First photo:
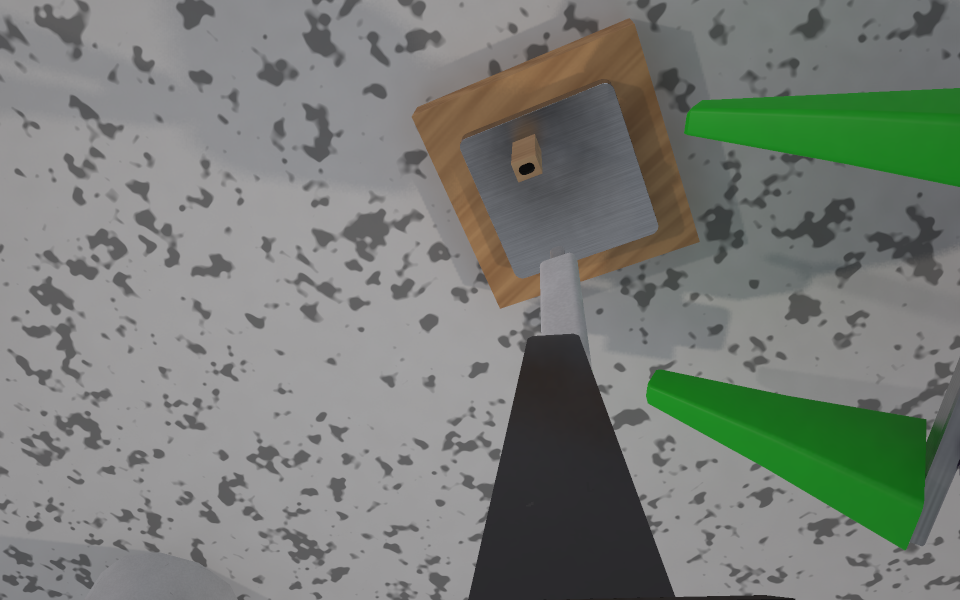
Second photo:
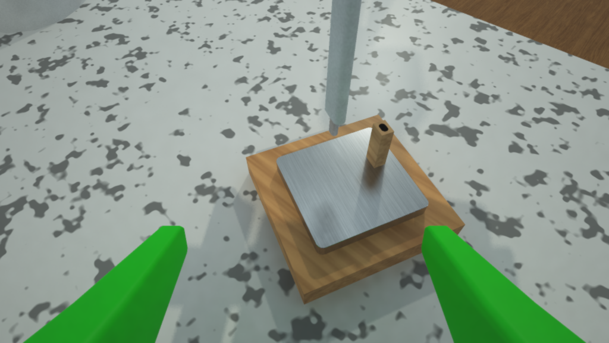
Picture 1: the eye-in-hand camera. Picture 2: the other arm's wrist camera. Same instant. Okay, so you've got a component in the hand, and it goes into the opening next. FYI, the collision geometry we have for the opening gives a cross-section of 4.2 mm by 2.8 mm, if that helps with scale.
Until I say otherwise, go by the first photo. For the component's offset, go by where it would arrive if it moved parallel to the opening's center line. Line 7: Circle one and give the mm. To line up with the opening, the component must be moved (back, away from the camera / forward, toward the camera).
Forward, toward the camera, 20.3 mm

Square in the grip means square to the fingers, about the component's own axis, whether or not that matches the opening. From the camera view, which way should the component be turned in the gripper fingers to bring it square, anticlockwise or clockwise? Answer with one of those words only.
clockwise

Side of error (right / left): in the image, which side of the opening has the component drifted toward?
Right
